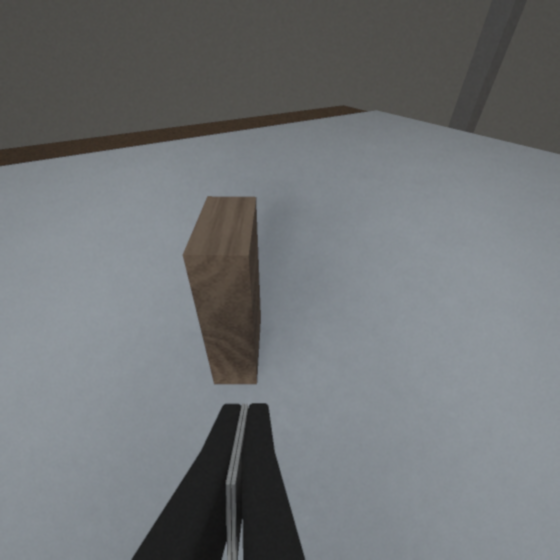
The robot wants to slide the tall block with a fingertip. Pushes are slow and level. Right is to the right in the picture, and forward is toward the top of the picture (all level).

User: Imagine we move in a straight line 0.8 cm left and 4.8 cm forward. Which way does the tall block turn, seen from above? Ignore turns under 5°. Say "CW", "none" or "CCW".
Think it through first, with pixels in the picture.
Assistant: The push goes from (245, 431) to (237, 332).
In the picture, it goes mostly up.
The center of mass is at (233, 296). Projected to the push's height, it's at (234, 301).
The push's line passes through the center of mass.
Pushing up, through the center of mass, slides it with almost no turn.
Answer: none
